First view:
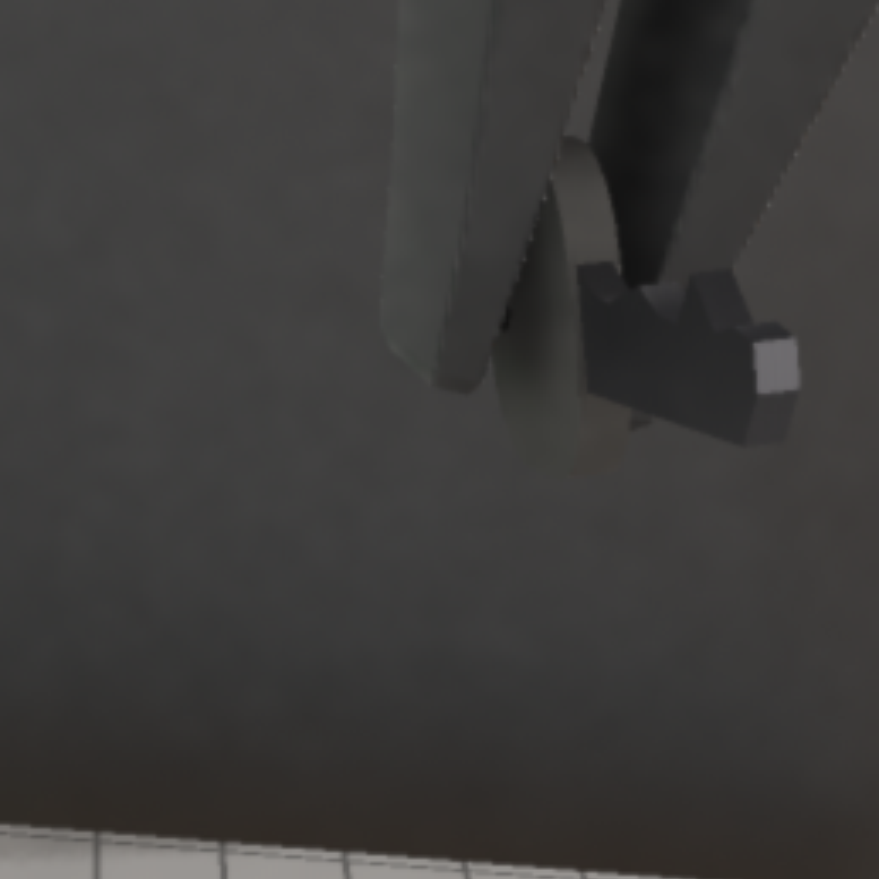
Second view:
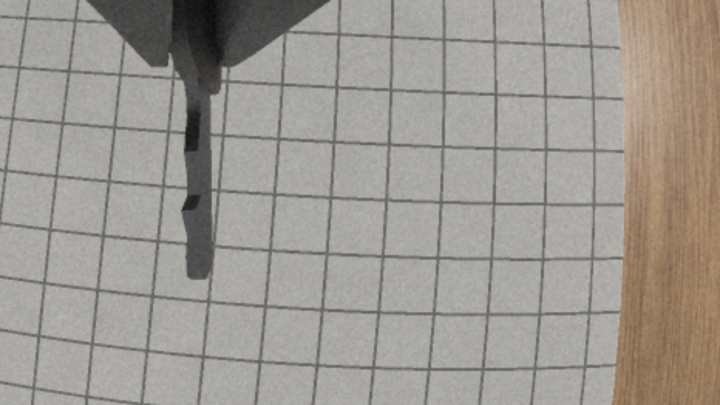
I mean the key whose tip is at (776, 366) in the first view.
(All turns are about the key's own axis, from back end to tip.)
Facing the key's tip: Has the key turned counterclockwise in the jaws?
yes
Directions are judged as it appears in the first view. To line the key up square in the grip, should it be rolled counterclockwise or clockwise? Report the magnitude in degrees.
clockwise, 20°
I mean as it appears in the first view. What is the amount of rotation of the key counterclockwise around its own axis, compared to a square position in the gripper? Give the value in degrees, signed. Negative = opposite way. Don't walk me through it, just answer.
+20
